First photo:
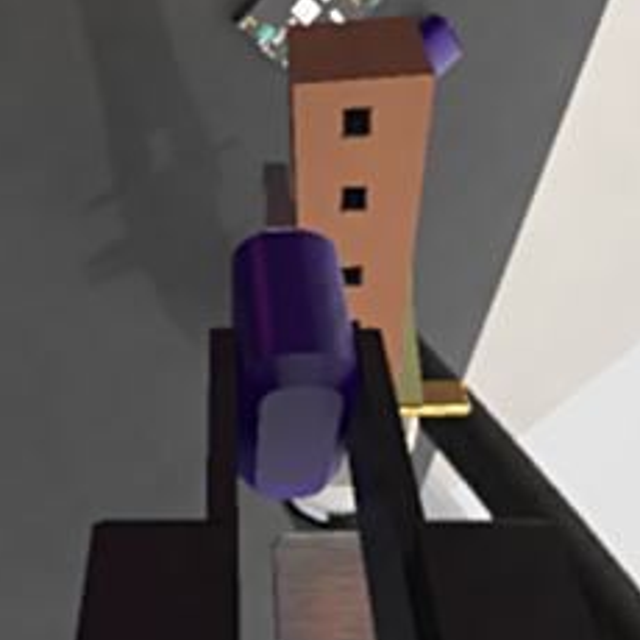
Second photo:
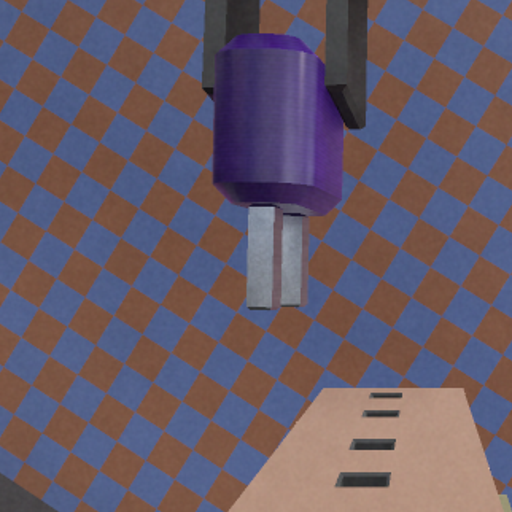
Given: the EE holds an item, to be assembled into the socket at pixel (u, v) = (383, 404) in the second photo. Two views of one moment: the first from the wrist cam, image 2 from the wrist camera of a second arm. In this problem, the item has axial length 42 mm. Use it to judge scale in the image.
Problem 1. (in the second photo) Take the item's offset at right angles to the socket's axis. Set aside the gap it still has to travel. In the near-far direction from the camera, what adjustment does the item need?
Move it nearer the camera.
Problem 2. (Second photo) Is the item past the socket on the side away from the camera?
Yes
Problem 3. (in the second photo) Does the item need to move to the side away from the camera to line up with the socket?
No
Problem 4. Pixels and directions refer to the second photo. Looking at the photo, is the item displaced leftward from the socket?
Yes
